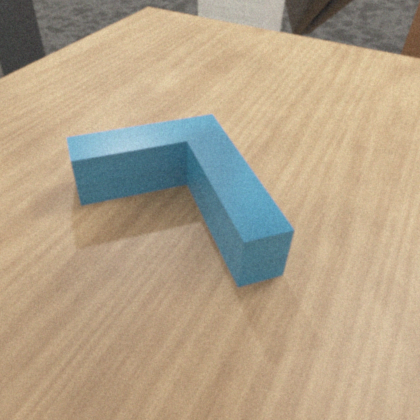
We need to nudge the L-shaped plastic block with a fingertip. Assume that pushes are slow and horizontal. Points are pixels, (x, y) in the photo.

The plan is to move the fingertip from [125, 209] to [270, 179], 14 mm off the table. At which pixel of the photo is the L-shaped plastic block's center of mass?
[185, 178]

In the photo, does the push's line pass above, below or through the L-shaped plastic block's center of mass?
Below it

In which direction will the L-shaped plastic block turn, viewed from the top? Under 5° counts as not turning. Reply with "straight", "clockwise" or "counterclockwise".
counterclockwise
